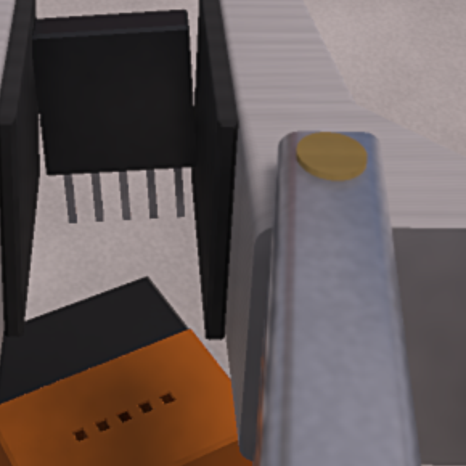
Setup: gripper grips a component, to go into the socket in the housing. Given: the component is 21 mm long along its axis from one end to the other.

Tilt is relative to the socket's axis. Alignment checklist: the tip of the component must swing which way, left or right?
left

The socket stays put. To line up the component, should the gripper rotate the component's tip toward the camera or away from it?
Rotate the tip 2.3° away from the camera.

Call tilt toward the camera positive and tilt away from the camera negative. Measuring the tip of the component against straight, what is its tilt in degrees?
+2.3°

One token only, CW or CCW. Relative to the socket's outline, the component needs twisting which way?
CCW

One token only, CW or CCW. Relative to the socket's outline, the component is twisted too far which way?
CW
